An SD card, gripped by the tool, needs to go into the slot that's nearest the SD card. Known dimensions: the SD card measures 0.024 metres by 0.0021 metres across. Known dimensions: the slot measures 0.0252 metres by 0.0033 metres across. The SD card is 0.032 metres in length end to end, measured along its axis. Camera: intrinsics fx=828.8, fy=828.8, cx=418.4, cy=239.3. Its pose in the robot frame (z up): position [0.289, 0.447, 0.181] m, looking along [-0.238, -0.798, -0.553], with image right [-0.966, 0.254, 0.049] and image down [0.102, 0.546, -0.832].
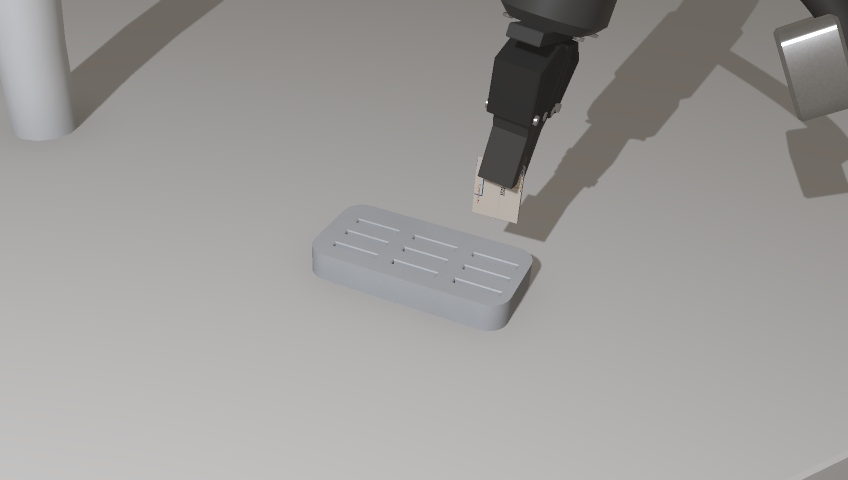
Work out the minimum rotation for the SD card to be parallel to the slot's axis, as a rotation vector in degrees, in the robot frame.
[0, 0, 0]
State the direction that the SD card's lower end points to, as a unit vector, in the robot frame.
[0.00, 0.00, -1.00]
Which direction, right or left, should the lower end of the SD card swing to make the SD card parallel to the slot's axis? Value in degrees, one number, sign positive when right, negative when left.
0.0
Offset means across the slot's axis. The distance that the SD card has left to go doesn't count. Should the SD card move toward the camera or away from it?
toward
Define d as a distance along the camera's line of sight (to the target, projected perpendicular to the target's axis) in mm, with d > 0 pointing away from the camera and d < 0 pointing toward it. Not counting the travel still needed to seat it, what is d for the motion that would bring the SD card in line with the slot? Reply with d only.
-4.2
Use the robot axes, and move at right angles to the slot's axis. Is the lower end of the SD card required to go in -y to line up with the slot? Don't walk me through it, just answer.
no
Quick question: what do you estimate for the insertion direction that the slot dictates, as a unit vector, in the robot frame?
[0.00, 0.00, -1.00]
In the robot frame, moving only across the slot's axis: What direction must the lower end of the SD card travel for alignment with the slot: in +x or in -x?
+x
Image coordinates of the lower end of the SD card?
(494, 217)
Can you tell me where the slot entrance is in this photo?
(485, 273)
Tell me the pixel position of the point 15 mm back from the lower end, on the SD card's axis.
(497, 191)
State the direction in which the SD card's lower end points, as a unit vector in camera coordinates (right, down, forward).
[-0.05, 0.83, 0.55]
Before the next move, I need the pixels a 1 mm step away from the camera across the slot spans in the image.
1.1
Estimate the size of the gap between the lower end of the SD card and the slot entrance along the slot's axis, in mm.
32.3 mm
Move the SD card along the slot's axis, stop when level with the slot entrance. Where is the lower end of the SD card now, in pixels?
(488, 268)
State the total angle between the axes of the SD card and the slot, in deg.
0.0 degrees
